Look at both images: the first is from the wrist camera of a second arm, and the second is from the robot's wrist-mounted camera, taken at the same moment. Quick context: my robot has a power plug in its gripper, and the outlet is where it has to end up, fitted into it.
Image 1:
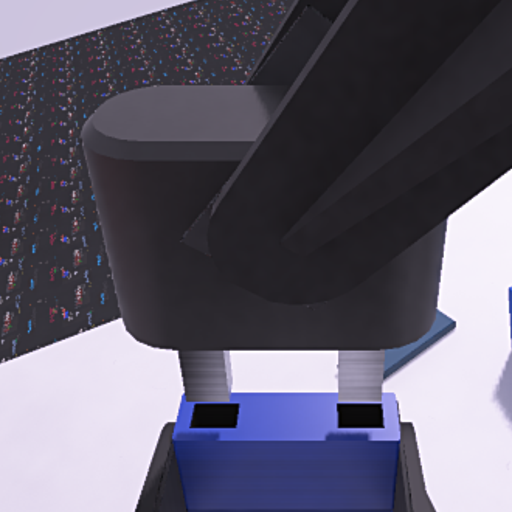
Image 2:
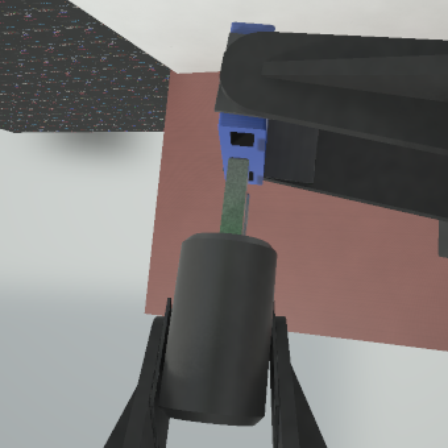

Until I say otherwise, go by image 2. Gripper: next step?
It's lined up and straight, so slide it straight in.
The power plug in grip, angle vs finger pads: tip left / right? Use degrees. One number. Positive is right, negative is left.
6
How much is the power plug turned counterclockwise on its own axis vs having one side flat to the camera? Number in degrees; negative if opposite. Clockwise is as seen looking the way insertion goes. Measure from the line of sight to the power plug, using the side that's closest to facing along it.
3
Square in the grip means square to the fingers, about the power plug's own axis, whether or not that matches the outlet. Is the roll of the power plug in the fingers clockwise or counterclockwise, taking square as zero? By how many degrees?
0°
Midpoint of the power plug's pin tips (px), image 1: (284, 393)
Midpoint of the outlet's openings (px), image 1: (287, 415)
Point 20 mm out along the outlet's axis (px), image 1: (283, 316)
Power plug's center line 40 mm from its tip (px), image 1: (272, 153)
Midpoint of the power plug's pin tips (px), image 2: (240, 180)
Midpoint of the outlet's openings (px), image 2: (243, 159)
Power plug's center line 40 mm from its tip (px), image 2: (218, 384)
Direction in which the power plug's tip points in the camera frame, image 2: [0.10, -0.91, 0.40]
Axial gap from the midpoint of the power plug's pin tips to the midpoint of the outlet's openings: 5 mm
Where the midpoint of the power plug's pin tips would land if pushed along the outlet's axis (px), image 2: (242, 159)
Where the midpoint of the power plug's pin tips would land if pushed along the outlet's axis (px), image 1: (285, 415)
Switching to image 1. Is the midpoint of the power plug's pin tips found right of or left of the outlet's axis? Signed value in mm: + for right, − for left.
0
